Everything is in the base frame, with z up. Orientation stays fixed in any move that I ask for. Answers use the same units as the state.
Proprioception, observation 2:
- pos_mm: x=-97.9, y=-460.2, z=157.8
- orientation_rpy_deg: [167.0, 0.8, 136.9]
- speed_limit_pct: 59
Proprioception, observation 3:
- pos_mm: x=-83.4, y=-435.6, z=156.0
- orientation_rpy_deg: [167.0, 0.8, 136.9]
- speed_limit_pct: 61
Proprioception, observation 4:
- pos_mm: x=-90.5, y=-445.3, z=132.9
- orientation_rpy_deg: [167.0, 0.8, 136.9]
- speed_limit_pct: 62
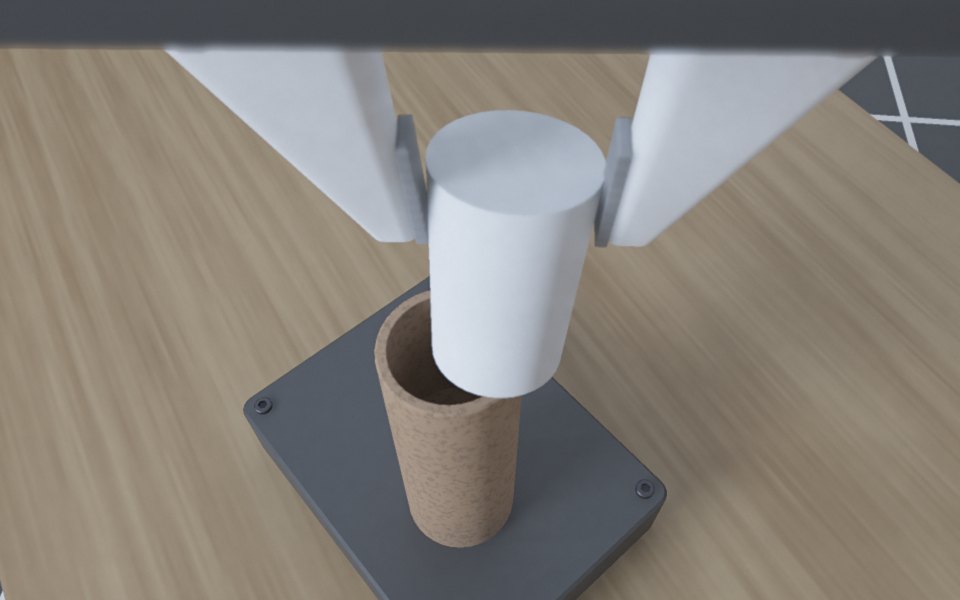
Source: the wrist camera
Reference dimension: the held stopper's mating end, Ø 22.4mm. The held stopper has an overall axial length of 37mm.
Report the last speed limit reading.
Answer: 62%

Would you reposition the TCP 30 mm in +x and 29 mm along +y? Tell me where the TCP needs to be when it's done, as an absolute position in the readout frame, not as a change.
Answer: x=-60.5, y=-416.3, z=132.9

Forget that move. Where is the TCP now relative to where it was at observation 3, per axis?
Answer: x=-7.1, y=-9.7, z=-23.1

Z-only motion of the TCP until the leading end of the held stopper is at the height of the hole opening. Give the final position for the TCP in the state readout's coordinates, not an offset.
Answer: x=-90.5, y=-445.3, z=122.2
